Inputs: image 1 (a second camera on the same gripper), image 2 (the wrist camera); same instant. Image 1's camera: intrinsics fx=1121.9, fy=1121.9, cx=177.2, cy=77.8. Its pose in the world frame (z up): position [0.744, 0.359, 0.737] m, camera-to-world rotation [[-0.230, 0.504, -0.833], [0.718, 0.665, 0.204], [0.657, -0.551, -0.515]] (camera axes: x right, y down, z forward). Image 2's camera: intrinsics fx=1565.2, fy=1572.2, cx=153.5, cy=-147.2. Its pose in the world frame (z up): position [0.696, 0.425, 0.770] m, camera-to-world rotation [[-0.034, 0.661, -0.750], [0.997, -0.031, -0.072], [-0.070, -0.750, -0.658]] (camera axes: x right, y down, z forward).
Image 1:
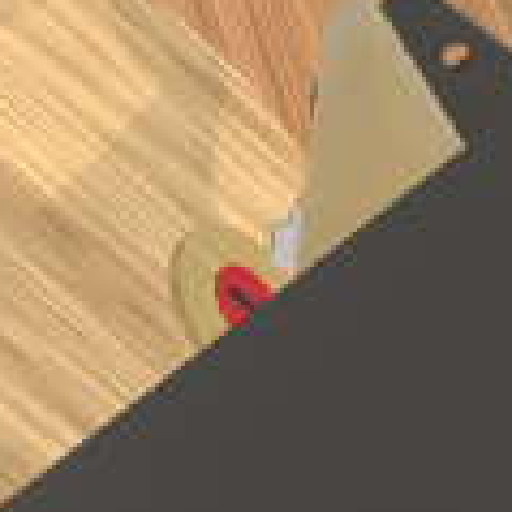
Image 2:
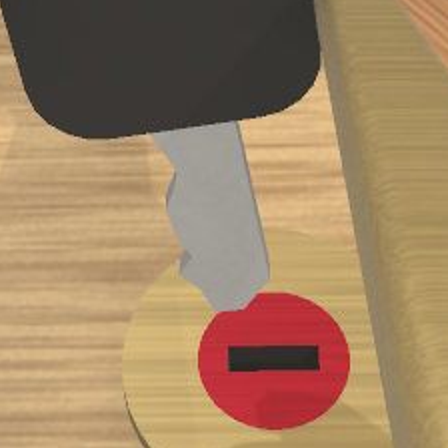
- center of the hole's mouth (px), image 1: (249, 306)
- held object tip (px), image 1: (274, 261)
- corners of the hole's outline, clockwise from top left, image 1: (230, 282), (270, 317), (267, 329), (227, 294)
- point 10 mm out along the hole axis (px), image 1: (295, 276)
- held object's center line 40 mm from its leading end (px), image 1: (452, 57)
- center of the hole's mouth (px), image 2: (273, 358)
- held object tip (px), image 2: (230, 301)
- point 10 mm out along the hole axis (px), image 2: (271, 298)
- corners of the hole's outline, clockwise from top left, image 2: (228, 346), (318, 345), (319, 371), (228, 371)
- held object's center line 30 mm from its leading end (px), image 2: (163, 24)
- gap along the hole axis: 9 mm
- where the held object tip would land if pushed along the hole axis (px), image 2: (233, 356)
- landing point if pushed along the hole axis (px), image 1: (232, 289)

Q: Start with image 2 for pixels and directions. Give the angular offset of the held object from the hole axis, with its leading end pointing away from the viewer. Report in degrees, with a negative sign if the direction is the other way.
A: -15

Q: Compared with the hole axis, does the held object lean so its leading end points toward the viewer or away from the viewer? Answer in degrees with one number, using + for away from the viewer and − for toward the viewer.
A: -15

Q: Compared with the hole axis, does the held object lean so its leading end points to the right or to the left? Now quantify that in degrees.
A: right, 8 degrees

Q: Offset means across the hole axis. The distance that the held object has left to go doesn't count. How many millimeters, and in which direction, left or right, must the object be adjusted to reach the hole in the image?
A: 4 mm, right

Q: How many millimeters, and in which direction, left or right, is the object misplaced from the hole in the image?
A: 4 mm, left

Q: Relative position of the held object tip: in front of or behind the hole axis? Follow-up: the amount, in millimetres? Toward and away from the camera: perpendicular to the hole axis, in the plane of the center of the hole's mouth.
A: 0 mm
